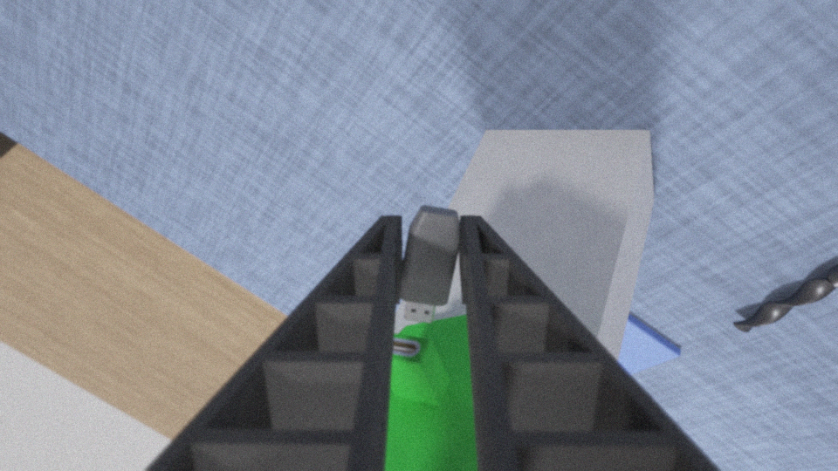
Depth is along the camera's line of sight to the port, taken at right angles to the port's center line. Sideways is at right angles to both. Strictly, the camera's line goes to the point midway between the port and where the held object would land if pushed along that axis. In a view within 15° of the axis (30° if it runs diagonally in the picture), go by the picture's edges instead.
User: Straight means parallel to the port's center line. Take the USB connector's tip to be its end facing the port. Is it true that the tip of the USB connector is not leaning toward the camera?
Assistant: No

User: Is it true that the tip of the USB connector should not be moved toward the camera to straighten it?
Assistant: Yes

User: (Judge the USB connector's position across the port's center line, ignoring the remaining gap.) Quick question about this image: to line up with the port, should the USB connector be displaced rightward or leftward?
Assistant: It should be displaced leftward.

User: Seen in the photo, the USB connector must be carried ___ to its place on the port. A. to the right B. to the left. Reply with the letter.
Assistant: B

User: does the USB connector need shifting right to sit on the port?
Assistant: no

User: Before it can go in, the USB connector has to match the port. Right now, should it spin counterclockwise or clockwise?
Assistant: clockwise

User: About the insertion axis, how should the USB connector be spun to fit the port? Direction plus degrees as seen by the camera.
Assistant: CW 24°

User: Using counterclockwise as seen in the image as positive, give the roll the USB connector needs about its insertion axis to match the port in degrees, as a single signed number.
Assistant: -24

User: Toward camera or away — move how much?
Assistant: 4.5 mm toward the camera.

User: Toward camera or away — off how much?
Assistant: 4.5 mm away from the camera.

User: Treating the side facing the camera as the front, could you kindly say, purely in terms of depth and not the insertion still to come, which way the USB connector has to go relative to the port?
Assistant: Toward the front

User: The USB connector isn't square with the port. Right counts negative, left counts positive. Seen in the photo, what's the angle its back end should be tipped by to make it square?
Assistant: 31°

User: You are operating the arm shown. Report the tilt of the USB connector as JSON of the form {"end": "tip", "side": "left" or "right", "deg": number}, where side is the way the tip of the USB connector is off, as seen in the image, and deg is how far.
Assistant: {"end": "tip", "side": "left", "deg": 31}

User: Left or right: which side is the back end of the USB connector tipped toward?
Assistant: Right
